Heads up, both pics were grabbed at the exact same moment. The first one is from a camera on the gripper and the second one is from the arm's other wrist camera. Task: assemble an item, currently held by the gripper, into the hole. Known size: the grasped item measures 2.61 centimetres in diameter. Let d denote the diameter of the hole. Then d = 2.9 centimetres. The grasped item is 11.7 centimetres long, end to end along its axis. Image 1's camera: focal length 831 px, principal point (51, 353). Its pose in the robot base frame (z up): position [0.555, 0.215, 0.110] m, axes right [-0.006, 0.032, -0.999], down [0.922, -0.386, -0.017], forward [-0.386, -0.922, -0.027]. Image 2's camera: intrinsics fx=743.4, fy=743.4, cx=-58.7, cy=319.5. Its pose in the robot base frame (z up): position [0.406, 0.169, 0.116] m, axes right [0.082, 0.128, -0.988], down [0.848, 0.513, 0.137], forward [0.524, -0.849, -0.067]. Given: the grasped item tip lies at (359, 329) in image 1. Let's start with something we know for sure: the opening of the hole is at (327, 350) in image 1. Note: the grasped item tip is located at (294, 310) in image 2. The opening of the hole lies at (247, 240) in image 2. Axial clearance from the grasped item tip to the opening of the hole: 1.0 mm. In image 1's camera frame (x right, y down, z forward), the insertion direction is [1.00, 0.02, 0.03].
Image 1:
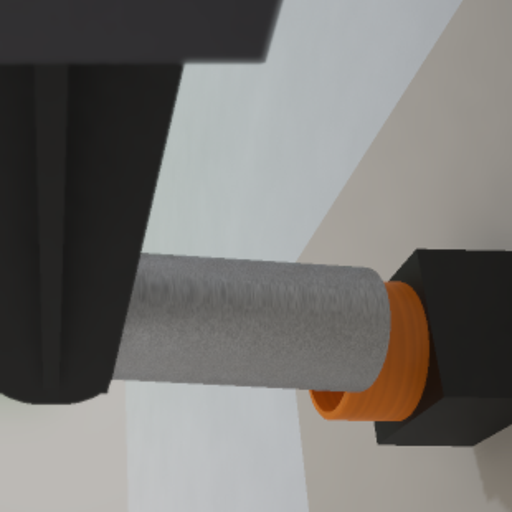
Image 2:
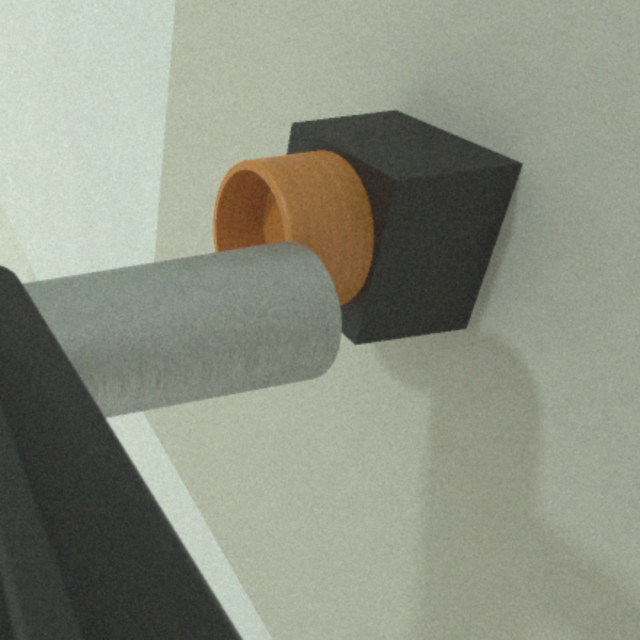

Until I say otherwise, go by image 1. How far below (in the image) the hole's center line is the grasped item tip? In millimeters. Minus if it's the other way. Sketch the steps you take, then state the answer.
Tip at (359, 329), hole at (327, 350)
Gap along the axis ≈ 1.0 mm
Pushed straight in, it lands at (364, 330)
Its miss has a component of 21.1 px toward the top of the picture
Scale that way ≈ 4.51 px/mm
Offset = 21.1 / 4.51 = 4.7 mm
=> -4.7
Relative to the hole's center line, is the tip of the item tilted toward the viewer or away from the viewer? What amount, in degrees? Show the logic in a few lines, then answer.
If it were straight, the item would be seen about 68° from end-on
It's seen about 65° from end-on
Its back end leans 68 - 65 = 3° toward the viewer, so its tip points away from the viewer
=> away, 3 degrees
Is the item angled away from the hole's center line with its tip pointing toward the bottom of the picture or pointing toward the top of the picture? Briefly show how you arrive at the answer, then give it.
Tip at (359, 329)
30 mm back along its center line: (219, 321)
If it were straight, that would be at (216, 327)
The difference has a component of 5.5 px toward the top of the picture
At about 4.84 px/mm, that's 5.5 / 4.84 = 1.1 mm
Its back end leans asin(1.1 / 30) = 2° that way, so its tip points toward the bottom of the picture
=> down
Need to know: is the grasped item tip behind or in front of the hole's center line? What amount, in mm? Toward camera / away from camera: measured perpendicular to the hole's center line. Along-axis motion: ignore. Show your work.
Image 1: tip at (359, 329), hole at (327, 350)
Image 2: tip at (294, 310), hole at (247, 240)
Let g be the gap along the axis, d the offset away from image 1's camera, and s the offset downward in image 1
s ≈ -4.7 mm
In image 1 it looks -6.3 mm out along the axis: 0.94 g + 0.34 d = -6.3
In image 2 it looks 14.2 mm across the axis (down is positive): -0.8 d + 0.61 s = 14.2
Solving: g = 1.0 mm, d = -21.3 mm
=> in front, 21.3 mm
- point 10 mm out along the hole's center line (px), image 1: (285, 349)
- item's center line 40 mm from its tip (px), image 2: (89, 346)
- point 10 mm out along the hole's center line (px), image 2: (201, 246)
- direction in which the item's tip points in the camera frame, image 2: [0.98, -0.16, 0.13]
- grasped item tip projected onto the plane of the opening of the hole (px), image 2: (299, 309)
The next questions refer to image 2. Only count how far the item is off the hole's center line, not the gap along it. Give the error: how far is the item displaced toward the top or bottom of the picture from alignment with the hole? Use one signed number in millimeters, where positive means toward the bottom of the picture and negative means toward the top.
+15.0 mm
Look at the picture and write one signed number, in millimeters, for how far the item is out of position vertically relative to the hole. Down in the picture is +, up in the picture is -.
+15.0 mm
